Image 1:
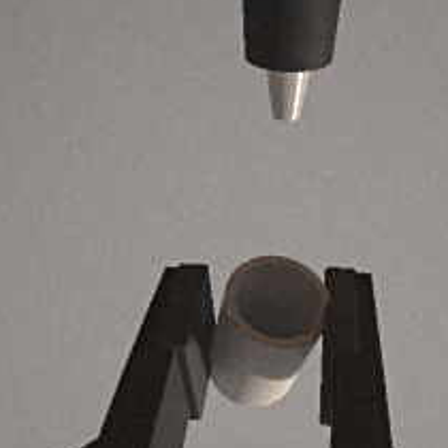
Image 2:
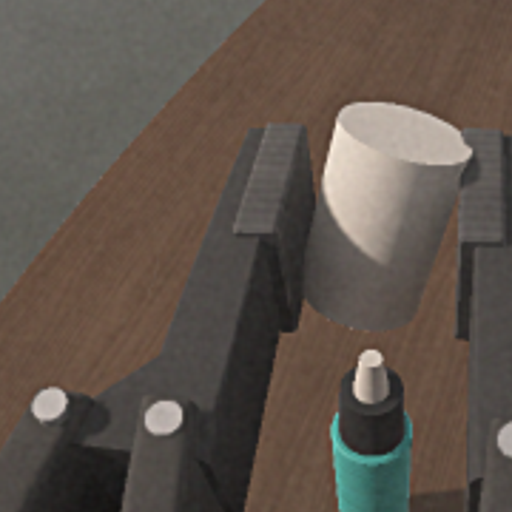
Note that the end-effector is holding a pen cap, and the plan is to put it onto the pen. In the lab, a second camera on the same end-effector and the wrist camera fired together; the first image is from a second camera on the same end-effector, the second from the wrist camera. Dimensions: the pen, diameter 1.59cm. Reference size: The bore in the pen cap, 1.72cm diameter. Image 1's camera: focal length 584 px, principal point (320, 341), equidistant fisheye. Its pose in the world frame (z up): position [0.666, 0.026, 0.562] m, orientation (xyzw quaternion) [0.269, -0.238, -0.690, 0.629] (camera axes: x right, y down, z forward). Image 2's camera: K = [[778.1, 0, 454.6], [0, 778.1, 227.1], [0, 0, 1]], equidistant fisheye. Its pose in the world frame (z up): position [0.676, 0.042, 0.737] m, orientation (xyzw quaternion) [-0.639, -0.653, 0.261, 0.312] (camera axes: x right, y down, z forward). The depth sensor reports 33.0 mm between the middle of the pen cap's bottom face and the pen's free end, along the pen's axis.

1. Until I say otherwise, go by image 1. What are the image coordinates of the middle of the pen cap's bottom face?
(278, 299)
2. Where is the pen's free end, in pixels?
(285, 115)
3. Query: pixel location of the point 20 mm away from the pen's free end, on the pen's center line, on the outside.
(282, 208)
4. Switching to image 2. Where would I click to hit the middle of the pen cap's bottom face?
(359, 292)
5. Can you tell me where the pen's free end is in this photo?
(371, 358)
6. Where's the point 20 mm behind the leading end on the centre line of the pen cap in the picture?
(388, 191)
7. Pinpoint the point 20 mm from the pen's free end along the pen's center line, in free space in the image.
(370, 294)
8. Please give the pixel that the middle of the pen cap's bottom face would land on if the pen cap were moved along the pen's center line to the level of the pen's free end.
(362, 403)
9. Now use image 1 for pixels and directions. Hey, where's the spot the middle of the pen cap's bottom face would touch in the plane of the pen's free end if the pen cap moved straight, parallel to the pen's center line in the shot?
(284, 147)
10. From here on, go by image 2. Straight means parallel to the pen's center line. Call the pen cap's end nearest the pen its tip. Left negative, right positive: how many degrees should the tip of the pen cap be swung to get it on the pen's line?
14°
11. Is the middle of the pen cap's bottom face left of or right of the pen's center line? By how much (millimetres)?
2.0 mm left
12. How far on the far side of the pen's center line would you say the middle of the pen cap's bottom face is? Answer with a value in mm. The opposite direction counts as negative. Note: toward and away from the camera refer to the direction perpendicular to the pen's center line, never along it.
-11.6
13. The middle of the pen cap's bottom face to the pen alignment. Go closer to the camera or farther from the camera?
farther
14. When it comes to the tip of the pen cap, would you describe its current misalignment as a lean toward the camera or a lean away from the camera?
Toward
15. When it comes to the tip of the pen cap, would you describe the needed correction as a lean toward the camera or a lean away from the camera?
Away
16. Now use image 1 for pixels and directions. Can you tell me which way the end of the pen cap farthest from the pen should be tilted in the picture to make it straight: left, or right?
Right
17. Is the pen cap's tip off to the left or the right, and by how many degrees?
The right, 12°
